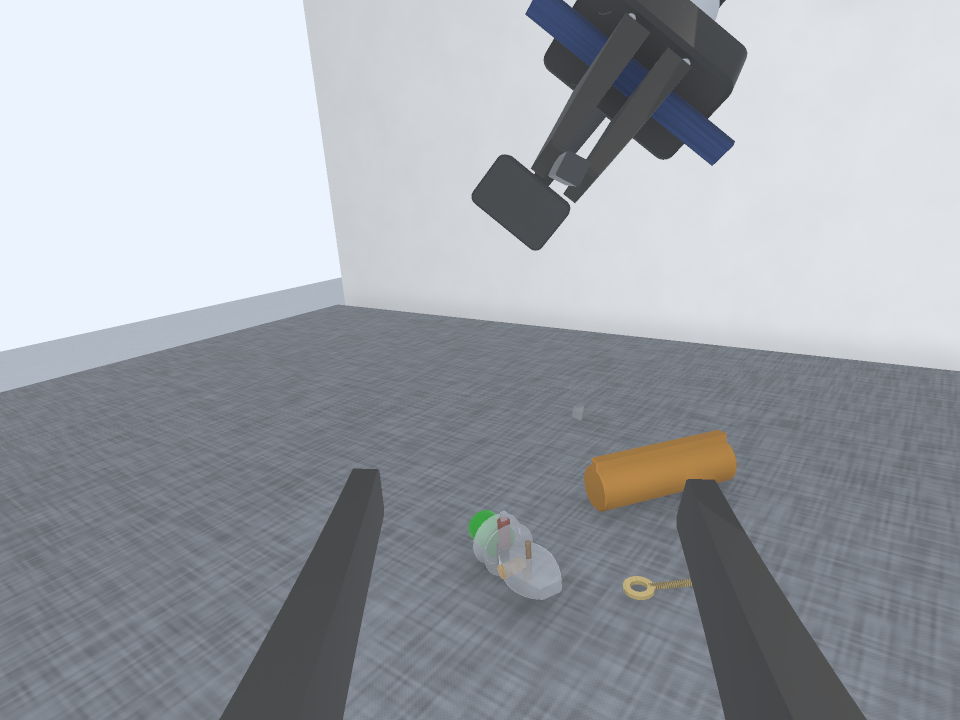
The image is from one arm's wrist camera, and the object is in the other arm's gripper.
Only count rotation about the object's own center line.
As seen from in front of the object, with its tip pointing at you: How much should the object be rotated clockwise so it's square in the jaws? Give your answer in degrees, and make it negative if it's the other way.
10.1

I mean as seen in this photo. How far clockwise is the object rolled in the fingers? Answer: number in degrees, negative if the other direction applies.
-10.1

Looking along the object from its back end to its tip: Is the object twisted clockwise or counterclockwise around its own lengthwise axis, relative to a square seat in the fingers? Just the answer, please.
clockwise

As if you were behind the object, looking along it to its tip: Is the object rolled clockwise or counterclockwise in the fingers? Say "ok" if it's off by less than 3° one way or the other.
clockwise
